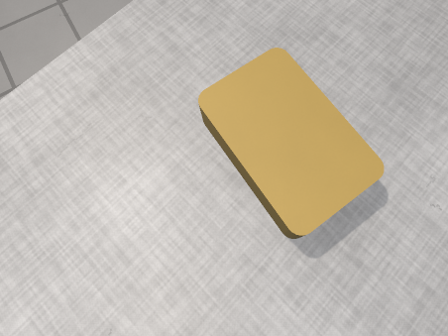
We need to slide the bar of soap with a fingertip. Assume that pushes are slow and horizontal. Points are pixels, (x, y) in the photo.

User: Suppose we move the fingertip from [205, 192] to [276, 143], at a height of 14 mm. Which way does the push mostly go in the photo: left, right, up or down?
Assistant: right

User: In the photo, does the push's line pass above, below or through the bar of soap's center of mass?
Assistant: Through it

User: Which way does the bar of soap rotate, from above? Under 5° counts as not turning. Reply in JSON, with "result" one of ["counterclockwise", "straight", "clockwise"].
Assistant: {"result": "straight"}
